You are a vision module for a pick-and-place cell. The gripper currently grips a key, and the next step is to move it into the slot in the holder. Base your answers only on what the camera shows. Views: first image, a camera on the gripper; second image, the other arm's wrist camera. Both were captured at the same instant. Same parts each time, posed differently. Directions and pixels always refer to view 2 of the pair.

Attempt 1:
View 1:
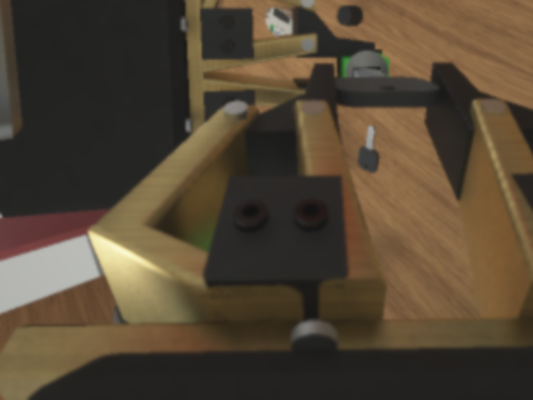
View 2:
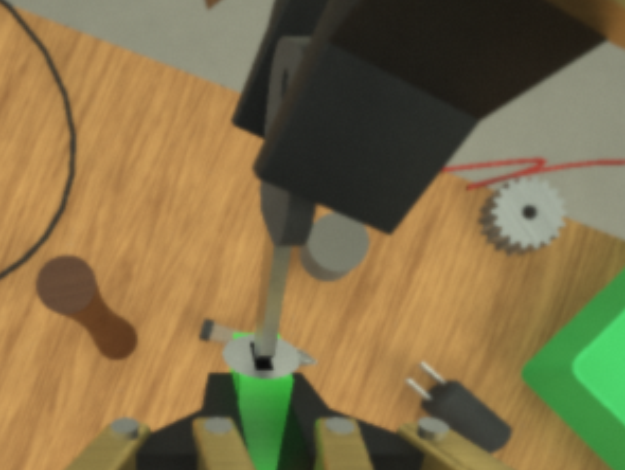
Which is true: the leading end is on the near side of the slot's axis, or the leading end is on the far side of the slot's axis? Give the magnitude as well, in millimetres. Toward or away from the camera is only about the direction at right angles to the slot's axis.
Near side, 0.2 mm

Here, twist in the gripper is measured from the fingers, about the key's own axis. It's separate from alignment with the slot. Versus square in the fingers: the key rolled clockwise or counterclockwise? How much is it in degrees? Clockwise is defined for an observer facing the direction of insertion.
0 deg

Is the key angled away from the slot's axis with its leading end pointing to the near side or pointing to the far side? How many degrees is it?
0 deg

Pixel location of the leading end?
[262, 355]

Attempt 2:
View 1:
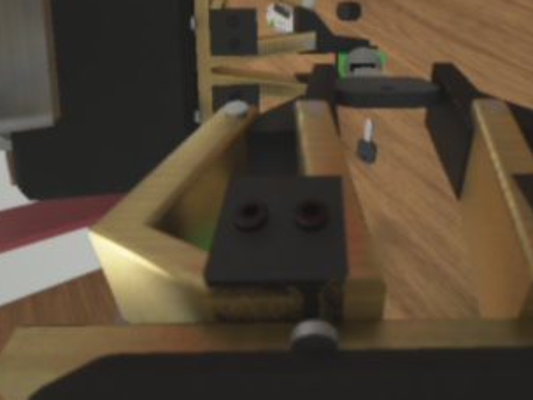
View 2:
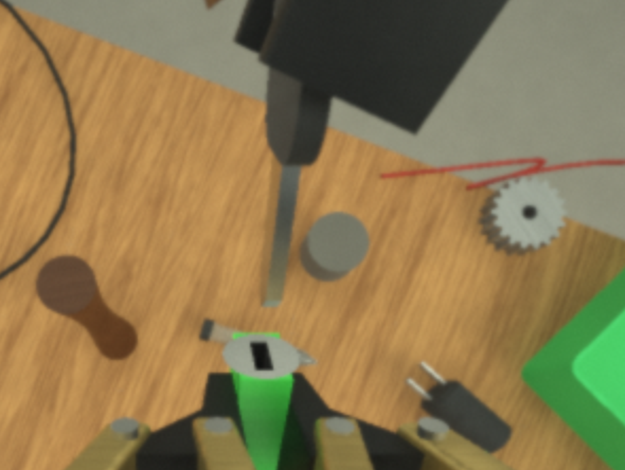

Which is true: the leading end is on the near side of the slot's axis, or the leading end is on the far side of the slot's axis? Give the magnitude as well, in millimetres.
0.0 mm

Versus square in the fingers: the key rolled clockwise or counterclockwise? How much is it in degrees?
0 deg

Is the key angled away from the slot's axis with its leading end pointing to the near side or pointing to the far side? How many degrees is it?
0 deg

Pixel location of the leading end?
[268, 303]

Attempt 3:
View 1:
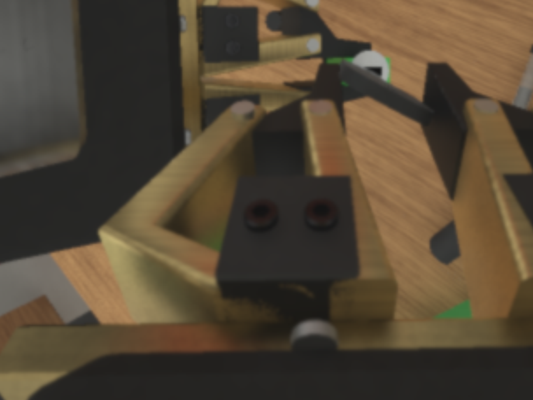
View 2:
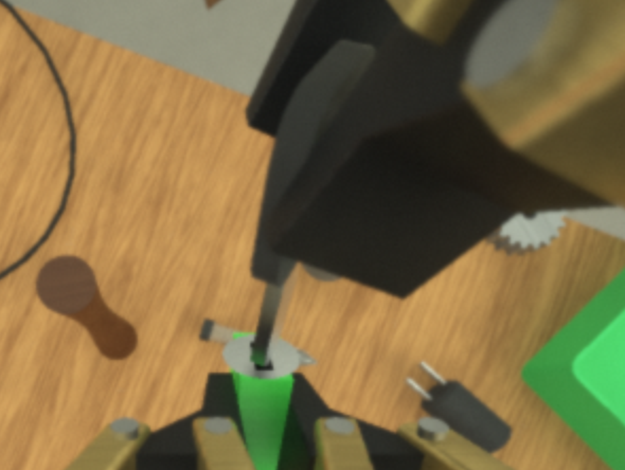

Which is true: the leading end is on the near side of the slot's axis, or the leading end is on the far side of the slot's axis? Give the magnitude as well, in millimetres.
Near side, 1.5 mm

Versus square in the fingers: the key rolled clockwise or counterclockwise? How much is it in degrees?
Clockwise, 29 deg

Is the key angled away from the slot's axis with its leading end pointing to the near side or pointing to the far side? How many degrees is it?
Far side, 15 deg

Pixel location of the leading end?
[263, 357]

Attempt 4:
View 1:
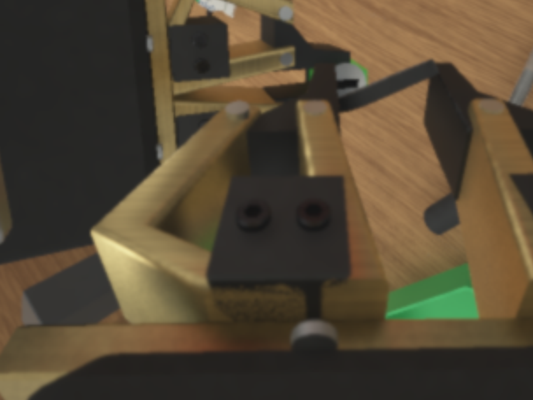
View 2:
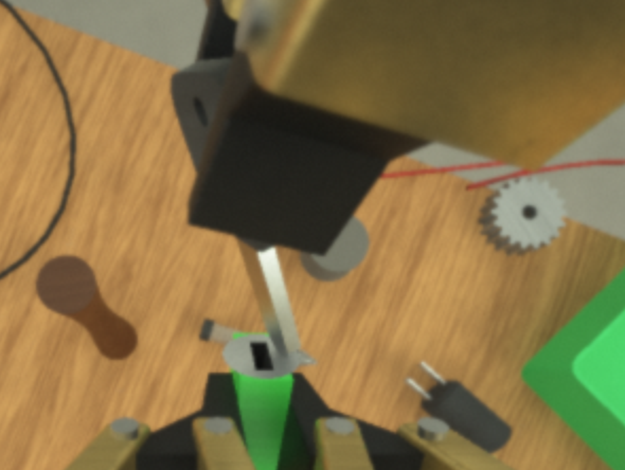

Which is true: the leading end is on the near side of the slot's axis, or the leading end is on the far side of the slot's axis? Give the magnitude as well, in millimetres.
Far side, 1.3 mm

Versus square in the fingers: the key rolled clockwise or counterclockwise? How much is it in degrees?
Counterclockwise, 23 deg

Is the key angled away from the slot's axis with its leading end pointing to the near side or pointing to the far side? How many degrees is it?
Far side, 6 deg

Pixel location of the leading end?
[286, 351]

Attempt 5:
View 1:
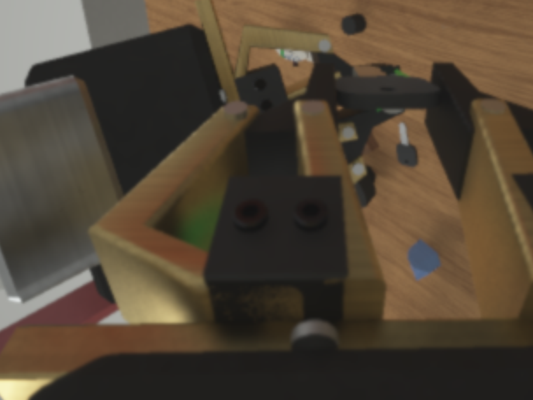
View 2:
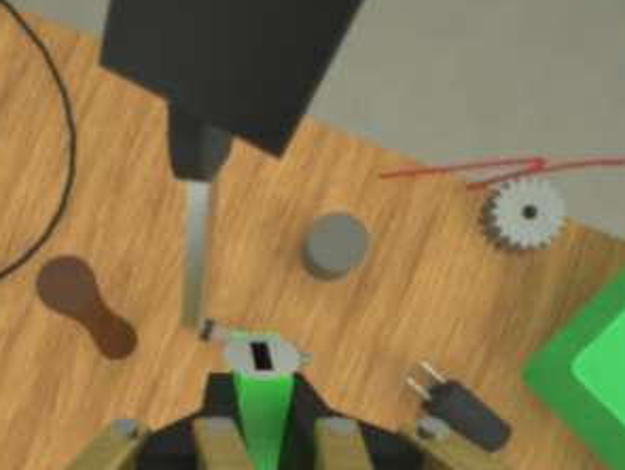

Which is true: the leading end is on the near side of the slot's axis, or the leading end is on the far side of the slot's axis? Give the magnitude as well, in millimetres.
Near side, 10.6 mm

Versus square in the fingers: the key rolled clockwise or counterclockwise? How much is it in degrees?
0 deg

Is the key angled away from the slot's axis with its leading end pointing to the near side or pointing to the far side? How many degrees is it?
0 deg

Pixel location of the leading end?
[194, 328]

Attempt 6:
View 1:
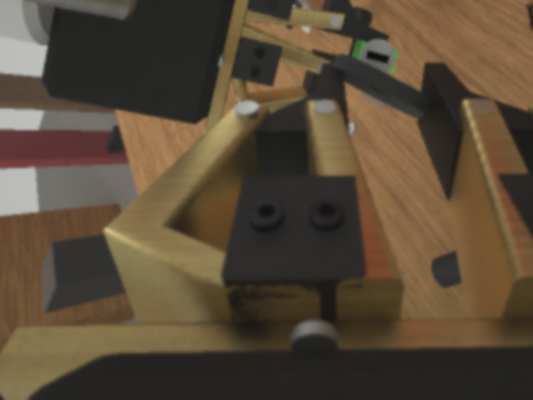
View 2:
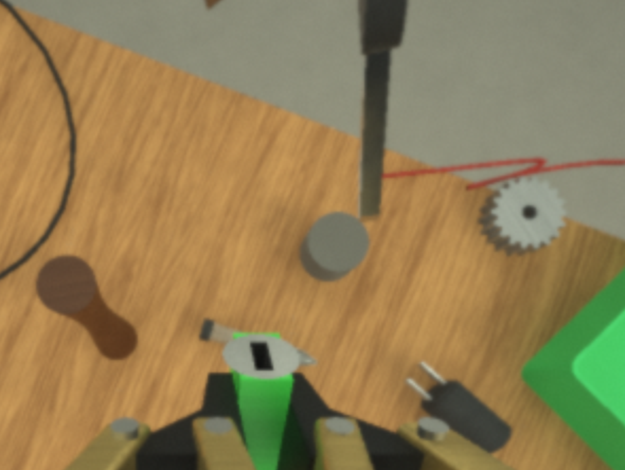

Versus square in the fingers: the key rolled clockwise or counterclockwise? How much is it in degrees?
Clockwise, 29 deg

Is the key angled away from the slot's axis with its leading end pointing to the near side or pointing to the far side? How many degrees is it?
Far side, 14 deg

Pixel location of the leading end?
[367, 216]
